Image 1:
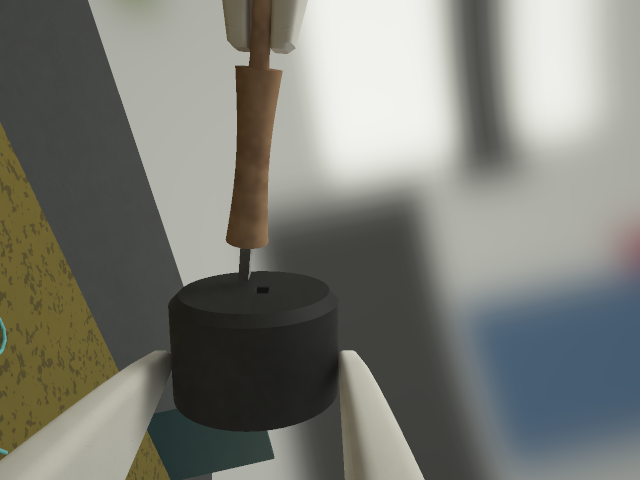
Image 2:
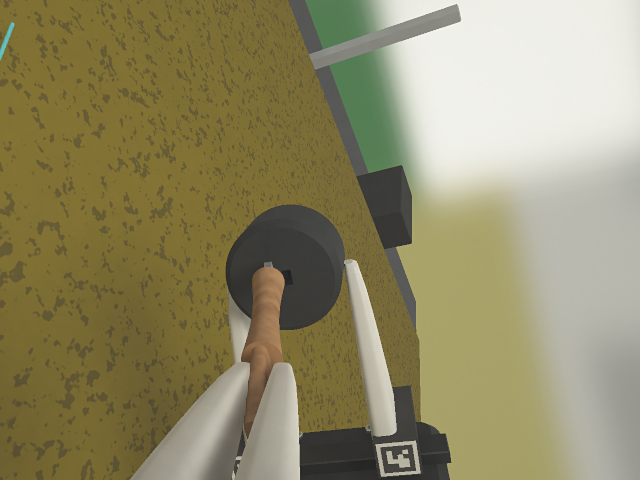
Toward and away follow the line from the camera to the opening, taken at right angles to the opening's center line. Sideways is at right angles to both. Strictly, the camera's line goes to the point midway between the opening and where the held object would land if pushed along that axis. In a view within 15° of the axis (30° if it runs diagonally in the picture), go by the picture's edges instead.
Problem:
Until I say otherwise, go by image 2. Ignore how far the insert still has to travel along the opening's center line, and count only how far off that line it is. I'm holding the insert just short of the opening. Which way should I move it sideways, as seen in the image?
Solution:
Right.
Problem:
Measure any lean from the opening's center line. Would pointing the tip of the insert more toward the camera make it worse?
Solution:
Yes
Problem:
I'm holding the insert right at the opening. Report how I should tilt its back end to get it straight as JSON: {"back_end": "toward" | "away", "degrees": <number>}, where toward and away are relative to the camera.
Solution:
{"back_end": "toward", "degrees": 4}
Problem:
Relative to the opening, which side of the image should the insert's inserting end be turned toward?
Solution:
Right
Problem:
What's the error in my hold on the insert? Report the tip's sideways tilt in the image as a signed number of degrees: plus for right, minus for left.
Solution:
-11°
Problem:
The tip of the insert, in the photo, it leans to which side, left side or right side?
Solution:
left
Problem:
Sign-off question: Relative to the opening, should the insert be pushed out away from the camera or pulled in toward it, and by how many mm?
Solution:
Out away from the camera, 1.2 mm
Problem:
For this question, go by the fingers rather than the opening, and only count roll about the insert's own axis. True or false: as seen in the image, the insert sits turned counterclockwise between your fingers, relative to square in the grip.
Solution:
True
